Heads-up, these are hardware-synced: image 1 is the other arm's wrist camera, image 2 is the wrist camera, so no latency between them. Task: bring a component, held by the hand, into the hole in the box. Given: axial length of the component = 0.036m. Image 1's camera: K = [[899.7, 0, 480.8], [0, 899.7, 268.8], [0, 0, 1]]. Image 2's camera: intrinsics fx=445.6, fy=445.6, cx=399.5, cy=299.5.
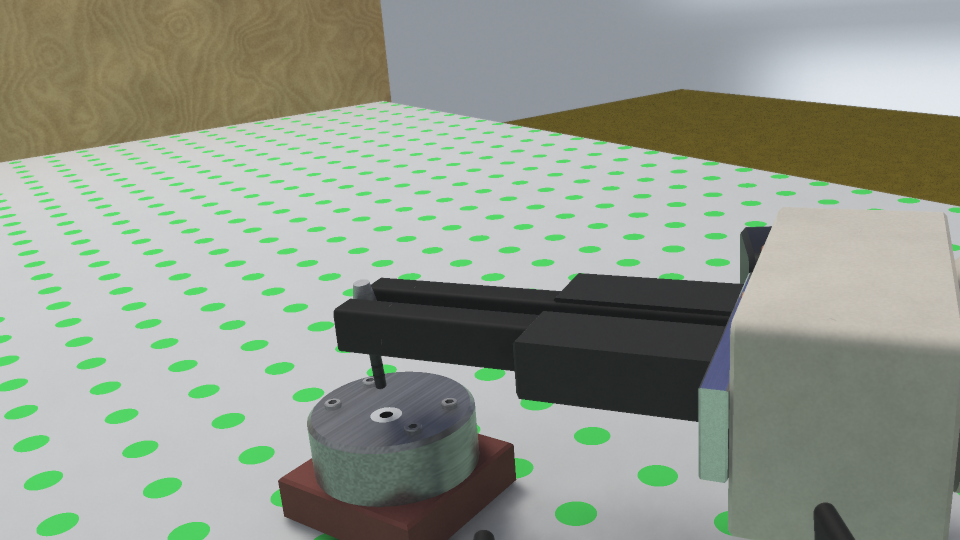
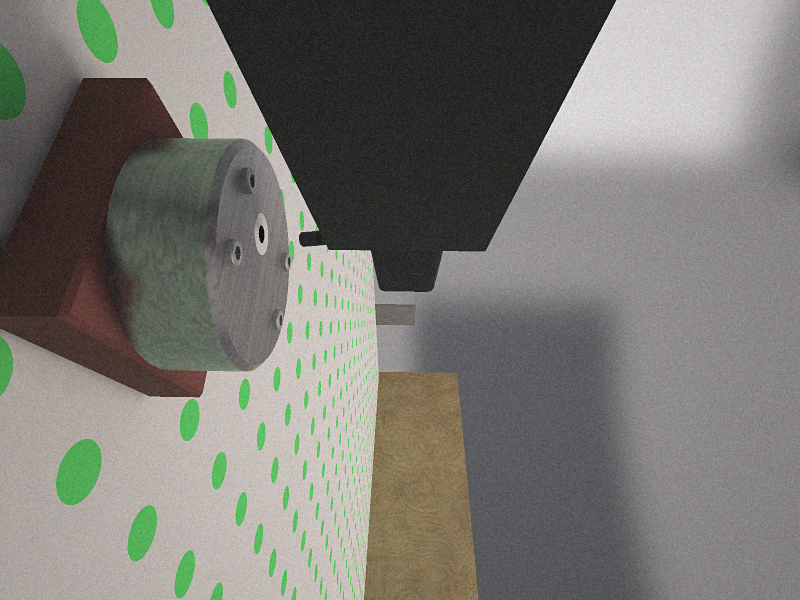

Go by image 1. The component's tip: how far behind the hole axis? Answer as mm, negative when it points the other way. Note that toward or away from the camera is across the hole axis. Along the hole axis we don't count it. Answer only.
1.3

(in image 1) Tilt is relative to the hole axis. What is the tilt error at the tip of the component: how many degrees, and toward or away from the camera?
5° away from the camera

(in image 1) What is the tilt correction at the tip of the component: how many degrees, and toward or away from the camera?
5° toward the camera
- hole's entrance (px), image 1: (386, 414)
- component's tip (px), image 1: (381, 387)
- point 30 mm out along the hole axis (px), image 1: (374, 324)
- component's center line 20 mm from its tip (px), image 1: (370, 329)
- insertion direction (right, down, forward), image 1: [0.08, 0.94, 0.32]
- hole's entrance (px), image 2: (261, 234)
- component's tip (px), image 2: (300, 239)
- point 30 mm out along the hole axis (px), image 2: (389, 235)
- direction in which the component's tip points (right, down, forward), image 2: [-1.00, 0.09, -0.01]
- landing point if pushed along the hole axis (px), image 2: (262, 239)
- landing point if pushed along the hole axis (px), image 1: (384, 413)

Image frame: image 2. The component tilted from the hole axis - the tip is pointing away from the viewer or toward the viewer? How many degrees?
toward, 2 degrees
